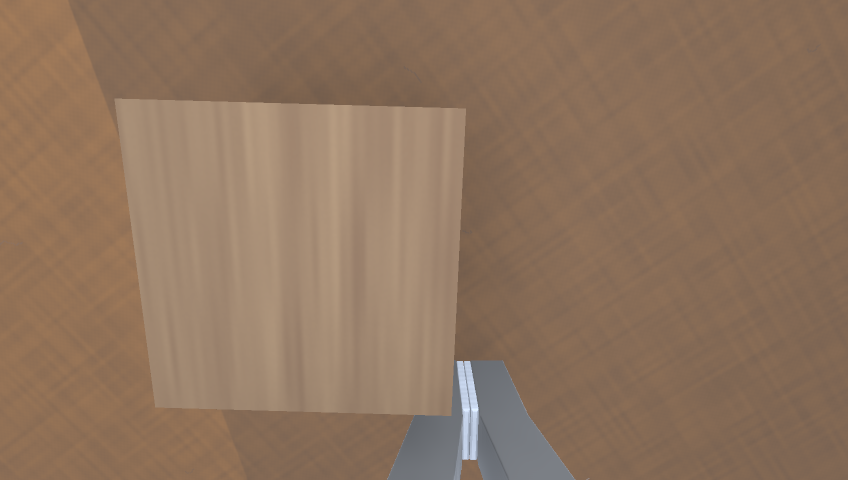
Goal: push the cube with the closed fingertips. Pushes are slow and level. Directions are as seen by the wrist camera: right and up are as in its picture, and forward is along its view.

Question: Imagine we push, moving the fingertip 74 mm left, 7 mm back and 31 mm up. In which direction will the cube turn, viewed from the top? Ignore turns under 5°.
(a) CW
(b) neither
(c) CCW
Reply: a
